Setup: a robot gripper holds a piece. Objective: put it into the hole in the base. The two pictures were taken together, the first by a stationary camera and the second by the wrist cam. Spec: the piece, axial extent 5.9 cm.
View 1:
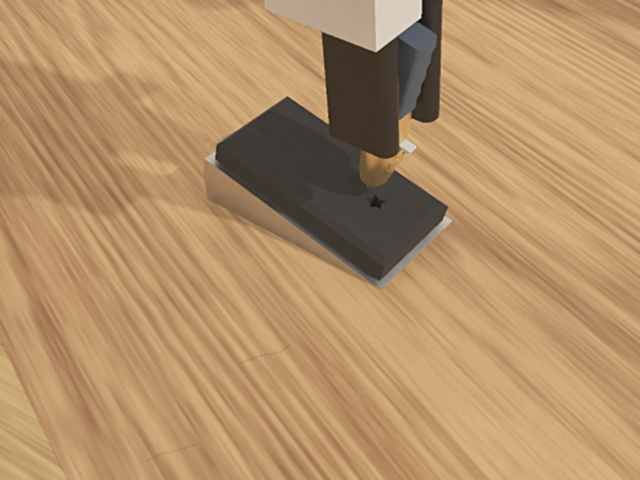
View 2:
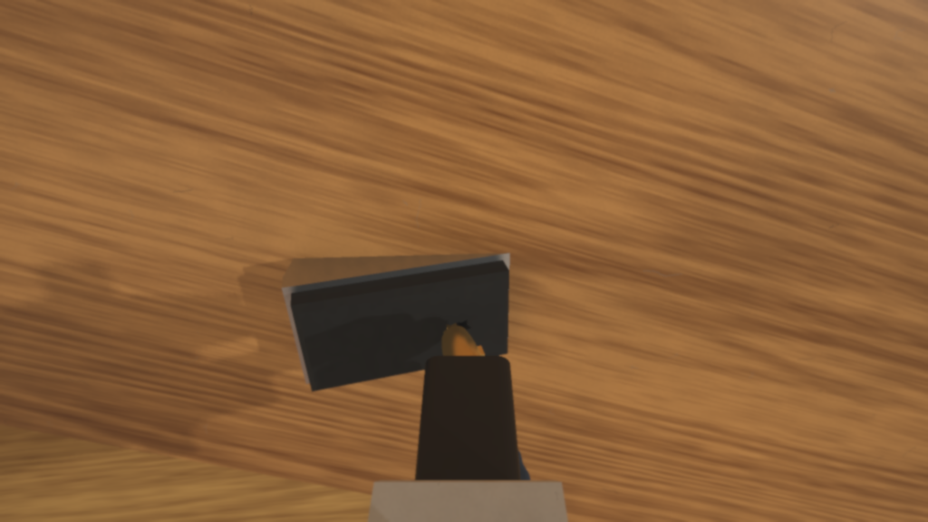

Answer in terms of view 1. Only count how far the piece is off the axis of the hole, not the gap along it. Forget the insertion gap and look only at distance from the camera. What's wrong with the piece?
Too far from the camera.
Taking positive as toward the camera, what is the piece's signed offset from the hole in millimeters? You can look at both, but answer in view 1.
-4.0 mm
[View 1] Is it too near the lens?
No
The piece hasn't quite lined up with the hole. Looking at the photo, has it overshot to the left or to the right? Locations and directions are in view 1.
It has overshot to the left.
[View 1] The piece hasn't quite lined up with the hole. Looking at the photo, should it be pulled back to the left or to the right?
It should be pulled back to the right.
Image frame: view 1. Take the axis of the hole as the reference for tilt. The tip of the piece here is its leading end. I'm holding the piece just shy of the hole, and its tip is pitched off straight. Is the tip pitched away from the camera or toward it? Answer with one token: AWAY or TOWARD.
AWAY
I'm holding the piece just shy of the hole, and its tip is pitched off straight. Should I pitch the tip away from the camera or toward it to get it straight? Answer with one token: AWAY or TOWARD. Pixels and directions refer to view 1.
TOWARD
